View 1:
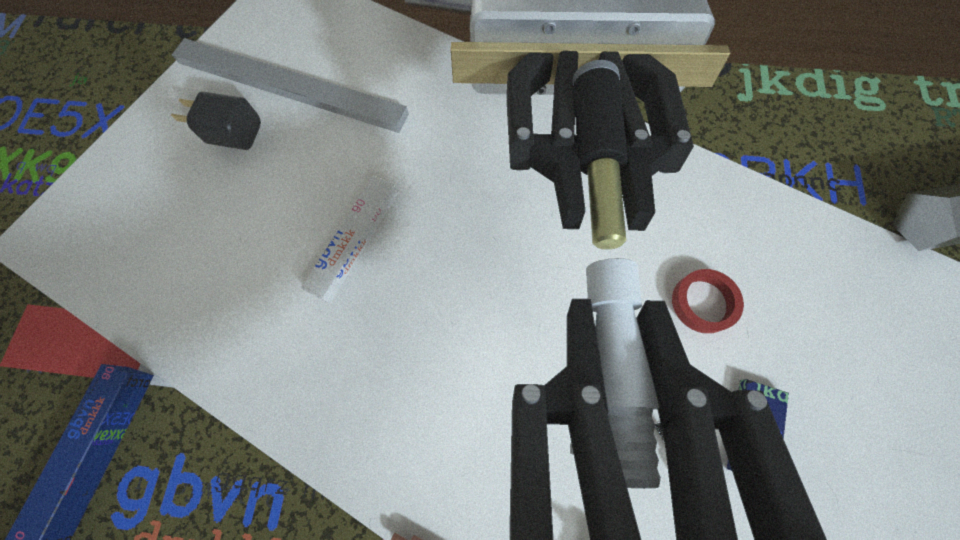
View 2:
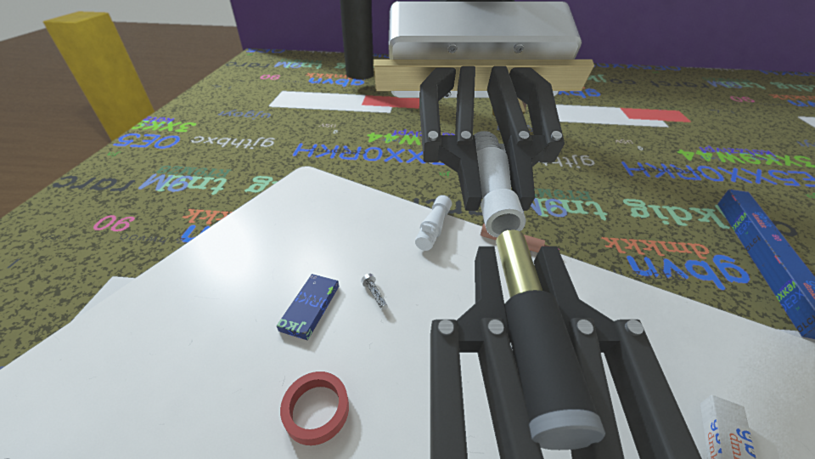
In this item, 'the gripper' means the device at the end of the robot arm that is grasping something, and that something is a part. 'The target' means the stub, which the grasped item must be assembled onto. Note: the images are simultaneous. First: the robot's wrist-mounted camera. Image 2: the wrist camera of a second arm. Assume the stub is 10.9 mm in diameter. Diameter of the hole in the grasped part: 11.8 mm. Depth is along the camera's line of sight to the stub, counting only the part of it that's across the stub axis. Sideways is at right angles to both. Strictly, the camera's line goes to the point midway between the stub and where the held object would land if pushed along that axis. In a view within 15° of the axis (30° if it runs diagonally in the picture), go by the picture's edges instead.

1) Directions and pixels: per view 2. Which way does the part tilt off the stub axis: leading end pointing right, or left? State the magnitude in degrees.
0°
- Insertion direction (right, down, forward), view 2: [0.00, 0.69, -0.73]
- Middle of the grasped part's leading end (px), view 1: (611, 267)
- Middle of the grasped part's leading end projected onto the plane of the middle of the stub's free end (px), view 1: (609, 244)
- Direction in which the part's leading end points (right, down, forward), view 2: [0.00, 0.69, -0.73]
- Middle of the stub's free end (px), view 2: (509, 238)
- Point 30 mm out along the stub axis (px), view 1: (616, 334)
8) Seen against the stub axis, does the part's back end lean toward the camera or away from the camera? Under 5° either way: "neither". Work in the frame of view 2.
neither
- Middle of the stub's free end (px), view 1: (609, 244)
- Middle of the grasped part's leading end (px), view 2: (505, 224)
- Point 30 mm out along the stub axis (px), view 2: (496, 191)
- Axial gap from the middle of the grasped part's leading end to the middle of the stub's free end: 7.9 mm
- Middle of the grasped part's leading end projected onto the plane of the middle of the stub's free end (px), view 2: (509, 238)
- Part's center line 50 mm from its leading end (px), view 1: (625, 432)
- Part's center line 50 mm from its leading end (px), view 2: (486, 157)
